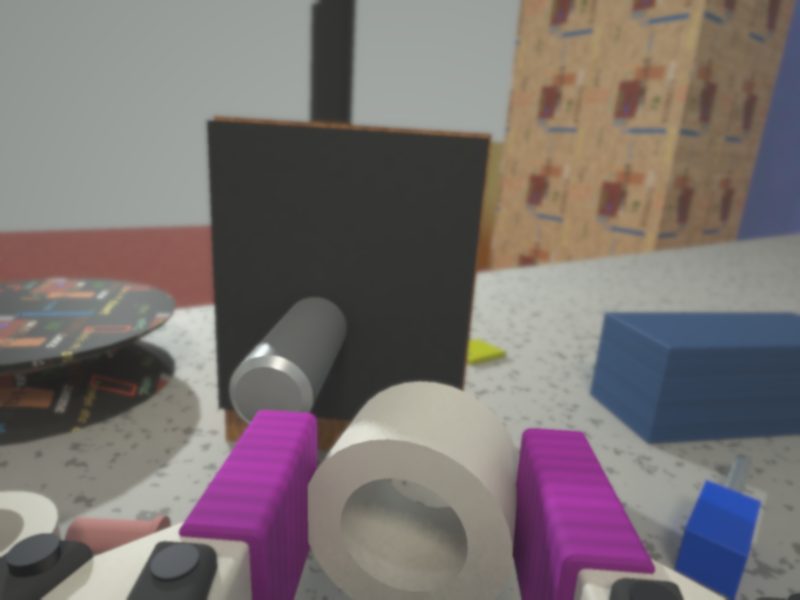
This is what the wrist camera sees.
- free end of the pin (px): (268, 398)
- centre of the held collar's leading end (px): (430, 461)
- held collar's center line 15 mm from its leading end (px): (411, 511)
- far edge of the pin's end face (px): (260, 427)
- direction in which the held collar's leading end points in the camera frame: [0.27, -0.26, 0.93]
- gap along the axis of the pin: 19 mm
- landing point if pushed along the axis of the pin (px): (431, 412)

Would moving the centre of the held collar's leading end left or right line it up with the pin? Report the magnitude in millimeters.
37 mm left

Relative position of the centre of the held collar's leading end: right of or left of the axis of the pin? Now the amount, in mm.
37 mm right

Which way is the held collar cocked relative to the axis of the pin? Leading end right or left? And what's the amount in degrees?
11° right

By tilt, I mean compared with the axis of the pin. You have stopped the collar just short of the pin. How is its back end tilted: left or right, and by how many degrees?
Left, 11°
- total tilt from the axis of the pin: 12°
